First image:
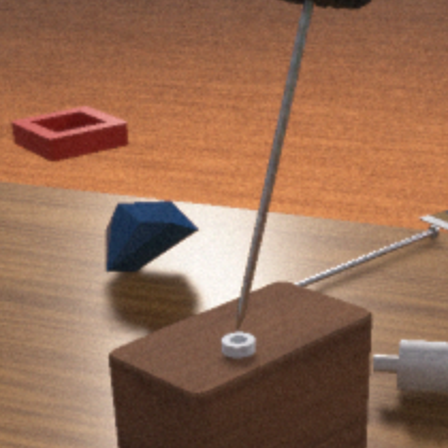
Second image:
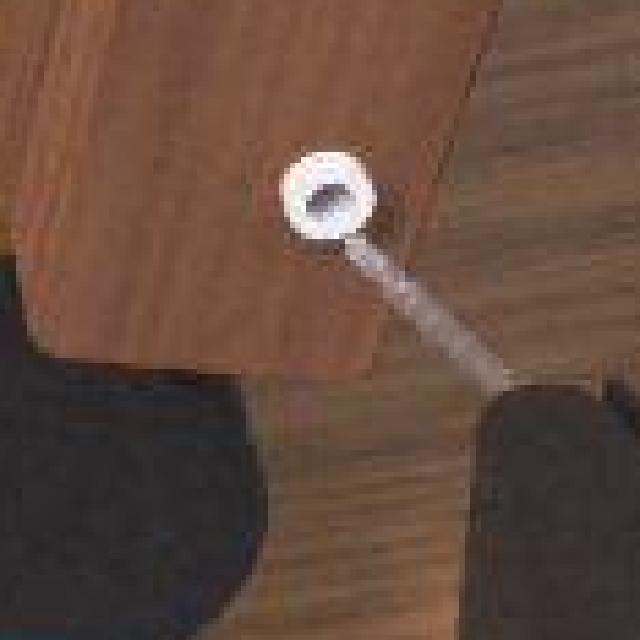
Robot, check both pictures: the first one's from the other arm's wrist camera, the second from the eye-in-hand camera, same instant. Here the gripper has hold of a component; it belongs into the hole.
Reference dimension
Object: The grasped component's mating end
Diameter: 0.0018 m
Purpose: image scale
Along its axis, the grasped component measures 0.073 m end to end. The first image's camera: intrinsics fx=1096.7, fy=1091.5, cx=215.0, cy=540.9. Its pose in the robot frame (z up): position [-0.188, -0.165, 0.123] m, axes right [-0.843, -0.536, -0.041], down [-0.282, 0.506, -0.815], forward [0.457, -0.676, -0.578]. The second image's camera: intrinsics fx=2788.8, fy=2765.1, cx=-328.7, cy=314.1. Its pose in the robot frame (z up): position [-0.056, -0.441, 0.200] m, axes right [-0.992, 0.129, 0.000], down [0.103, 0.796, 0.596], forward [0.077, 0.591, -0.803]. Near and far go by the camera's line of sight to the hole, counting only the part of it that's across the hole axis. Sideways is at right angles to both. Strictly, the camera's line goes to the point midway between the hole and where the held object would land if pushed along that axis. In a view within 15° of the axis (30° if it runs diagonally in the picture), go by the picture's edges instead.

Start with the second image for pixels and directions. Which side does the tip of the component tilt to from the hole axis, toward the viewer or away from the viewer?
Away
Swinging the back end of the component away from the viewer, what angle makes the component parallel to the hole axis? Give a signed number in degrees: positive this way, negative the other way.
19
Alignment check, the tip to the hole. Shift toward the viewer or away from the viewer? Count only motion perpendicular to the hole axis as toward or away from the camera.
Toward
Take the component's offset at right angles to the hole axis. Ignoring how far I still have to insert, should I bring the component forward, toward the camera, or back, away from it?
I should bring it forward.
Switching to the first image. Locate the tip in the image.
(237, 330)
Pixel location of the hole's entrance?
(238, 339)
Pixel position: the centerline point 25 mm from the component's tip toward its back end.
(267, 191)
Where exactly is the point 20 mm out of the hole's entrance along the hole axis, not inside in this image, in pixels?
(234, 234)
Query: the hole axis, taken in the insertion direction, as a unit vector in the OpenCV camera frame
[0.04, 0.81, 0.58]
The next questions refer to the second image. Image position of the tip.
(347, 239)
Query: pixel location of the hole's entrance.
(330, 204)
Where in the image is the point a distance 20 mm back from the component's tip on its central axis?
(426, 313)
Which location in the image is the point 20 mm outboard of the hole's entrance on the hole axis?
(388, 375)
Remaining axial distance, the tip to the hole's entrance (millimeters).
2 mm
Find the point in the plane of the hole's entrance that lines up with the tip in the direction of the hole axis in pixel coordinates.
(340, 219)
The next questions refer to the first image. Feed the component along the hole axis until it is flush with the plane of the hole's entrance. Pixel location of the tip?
(237, 343)
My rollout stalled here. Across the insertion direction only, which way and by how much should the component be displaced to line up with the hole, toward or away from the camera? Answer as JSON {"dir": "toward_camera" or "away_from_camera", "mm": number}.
{"dir": "away_from_camera", "mm": 2}
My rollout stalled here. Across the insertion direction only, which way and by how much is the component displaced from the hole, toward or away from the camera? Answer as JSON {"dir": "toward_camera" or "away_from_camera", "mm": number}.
{"dir": "toward_camera", "mm": 2}
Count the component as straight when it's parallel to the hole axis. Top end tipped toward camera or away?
away
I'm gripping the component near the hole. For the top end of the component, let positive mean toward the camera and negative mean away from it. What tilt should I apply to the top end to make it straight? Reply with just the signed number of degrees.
16
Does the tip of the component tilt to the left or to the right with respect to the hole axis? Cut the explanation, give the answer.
Left
